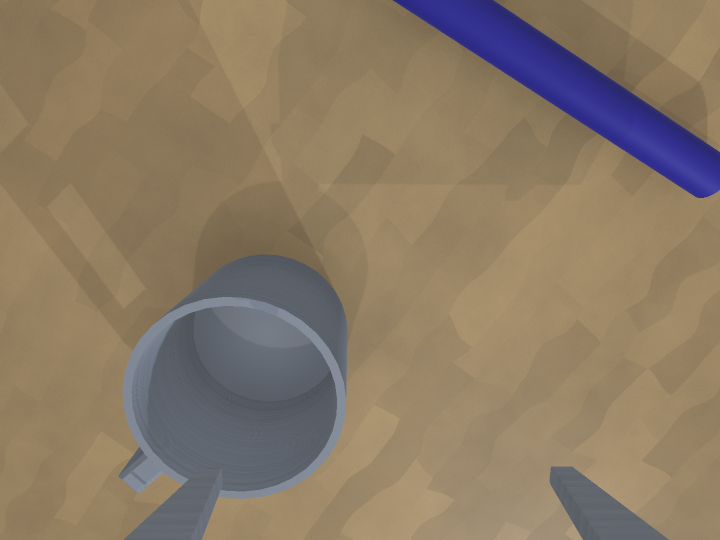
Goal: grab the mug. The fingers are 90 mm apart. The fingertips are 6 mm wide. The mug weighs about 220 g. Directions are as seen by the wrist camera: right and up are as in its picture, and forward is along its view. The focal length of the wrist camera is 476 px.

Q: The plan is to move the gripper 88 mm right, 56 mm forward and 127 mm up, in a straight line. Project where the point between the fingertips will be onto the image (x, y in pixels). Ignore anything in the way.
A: (603, 89)

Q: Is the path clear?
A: Yes.

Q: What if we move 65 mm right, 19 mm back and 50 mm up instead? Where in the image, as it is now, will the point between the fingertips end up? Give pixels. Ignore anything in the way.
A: (670, 294)

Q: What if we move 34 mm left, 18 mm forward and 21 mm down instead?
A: (274, 516)

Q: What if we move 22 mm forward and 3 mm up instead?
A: (383, 436)
